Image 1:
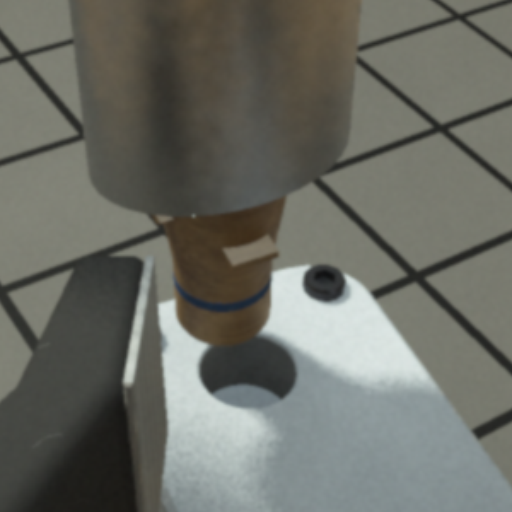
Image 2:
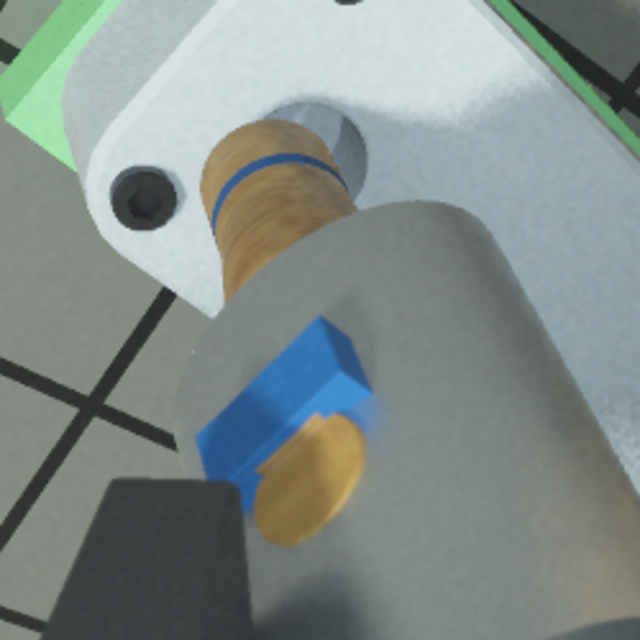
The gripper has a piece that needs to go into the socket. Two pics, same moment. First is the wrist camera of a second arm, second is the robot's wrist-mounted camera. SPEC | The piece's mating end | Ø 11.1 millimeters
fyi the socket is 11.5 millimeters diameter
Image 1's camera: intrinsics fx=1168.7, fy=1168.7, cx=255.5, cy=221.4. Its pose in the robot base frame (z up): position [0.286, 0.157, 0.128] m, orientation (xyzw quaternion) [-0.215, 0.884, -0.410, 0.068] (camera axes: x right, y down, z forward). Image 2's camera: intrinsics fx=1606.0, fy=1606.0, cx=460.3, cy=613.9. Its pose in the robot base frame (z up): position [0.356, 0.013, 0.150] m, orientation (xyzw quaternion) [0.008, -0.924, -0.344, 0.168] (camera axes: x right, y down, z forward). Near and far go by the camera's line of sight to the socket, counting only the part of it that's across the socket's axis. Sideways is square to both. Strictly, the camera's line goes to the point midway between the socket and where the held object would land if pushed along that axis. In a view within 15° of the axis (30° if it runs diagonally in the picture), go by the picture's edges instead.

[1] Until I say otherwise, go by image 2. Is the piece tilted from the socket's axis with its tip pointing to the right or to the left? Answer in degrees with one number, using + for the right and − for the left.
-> 2.5

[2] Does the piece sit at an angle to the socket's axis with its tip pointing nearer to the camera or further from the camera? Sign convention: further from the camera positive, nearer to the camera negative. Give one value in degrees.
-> -2.5

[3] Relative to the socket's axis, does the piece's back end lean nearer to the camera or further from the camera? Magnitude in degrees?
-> further, 2.5°

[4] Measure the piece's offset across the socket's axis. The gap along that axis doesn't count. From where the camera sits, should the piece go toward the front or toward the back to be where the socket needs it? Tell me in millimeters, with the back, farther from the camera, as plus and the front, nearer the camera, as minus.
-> +4 mm

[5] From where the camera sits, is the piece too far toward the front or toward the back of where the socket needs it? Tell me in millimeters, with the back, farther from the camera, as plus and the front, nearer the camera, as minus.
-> -4 mm
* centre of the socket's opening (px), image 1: (248, 369)
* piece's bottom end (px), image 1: (223, 311)
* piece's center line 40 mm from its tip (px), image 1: (220, 22)
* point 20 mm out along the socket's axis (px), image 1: (257, 243)
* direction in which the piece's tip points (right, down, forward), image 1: [-0.01, 0.72, 0.69]
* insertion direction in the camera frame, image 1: [-0.05, 0.75, 0.66]
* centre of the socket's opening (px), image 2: (303, 170)
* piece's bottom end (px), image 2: (267, 179)
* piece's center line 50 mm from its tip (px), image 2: (434, 600)
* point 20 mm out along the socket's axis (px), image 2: (365, 286)
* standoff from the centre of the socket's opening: 6 mm
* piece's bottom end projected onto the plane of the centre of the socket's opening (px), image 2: (252, 148)
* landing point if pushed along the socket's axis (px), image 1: (221, 345)

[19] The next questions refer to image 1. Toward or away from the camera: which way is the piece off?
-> Away from the camera

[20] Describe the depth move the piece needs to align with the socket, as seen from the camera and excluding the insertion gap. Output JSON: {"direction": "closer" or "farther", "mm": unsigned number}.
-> {"direction": "closer", "mm": 4}
